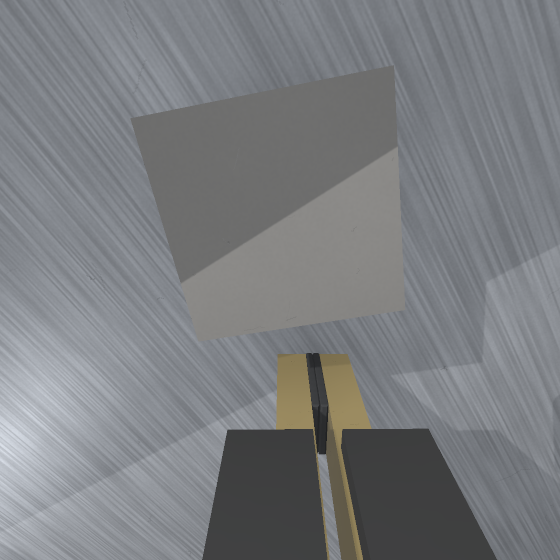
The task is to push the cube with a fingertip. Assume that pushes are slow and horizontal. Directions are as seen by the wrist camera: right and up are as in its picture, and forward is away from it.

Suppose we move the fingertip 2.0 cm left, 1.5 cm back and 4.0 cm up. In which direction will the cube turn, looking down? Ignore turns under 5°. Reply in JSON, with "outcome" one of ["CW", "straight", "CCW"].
{"outcome": "CW"}
